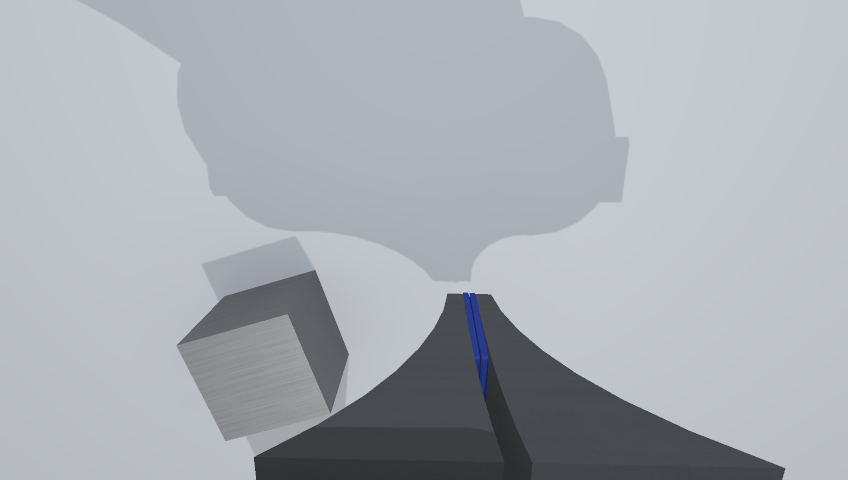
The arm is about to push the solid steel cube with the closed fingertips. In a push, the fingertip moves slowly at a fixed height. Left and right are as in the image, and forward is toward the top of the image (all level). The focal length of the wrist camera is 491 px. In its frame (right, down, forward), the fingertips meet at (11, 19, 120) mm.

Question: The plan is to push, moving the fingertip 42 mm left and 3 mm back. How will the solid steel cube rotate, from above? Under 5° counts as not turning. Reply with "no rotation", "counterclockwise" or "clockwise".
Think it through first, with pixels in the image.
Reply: The push goes from (467, 316) to (296, 326).
In the image, it goes mostly left.
The center of mass is at (273, 350). Projected to the push's height, it's at (265, 362).
The push's line passes above the center of mass.
Pushing left, above the center of mass, turns it counterclockwise.
Answer: counterclockwise
